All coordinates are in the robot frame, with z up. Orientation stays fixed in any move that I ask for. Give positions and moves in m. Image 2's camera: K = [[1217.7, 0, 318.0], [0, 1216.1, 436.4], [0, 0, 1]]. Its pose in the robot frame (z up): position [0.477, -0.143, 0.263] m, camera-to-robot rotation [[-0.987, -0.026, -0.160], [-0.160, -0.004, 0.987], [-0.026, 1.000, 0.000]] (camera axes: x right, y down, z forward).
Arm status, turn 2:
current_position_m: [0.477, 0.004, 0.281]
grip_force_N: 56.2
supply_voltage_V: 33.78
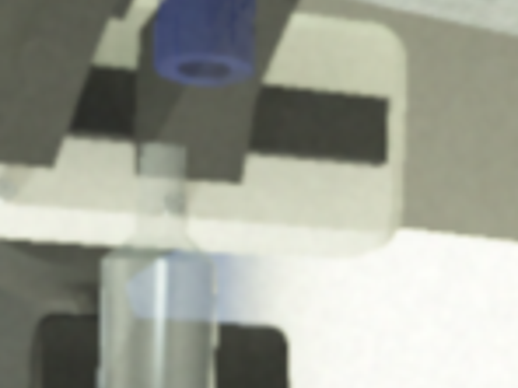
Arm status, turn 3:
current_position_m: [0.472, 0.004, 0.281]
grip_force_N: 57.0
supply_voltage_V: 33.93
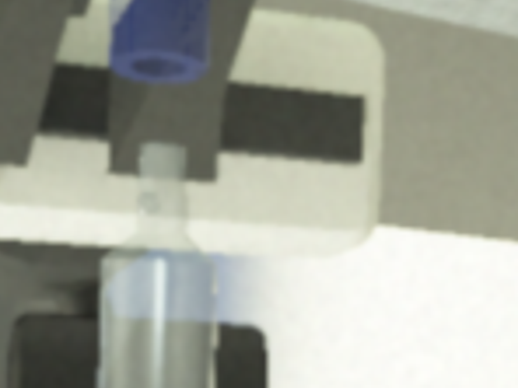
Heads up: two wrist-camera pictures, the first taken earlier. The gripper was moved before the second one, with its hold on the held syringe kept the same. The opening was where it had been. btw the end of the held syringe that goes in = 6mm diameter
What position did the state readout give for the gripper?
[0.472, 0.004, 0.281]
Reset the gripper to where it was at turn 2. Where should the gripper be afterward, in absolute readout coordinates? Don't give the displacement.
[0.477, 0.004, 0.281]
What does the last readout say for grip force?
57.0 N
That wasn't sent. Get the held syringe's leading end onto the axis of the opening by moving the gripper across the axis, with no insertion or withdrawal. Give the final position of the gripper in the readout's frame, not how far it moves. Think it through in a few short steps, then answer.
Now at [0.472, 0.004, 0.281]
Move by [0.001, 0.001, 0.000]
x: 0.472 + 0.001 = 0.473
y: 0.004 + 0.001 = 0.005
z: 0.281 + 0.000 = 0.281
Answer: [0.473, 0.005, 0.281]
